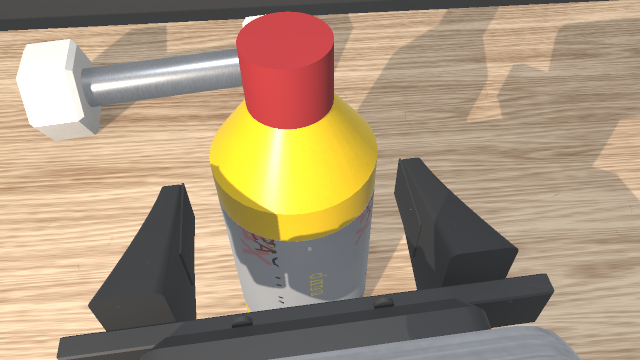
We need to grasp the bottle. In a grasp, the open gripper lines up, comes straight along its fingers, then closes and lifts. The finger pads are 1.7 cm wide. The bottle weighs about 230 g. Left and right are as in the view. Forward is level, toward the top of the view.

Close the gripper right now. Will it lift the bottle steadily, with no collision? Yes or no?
No
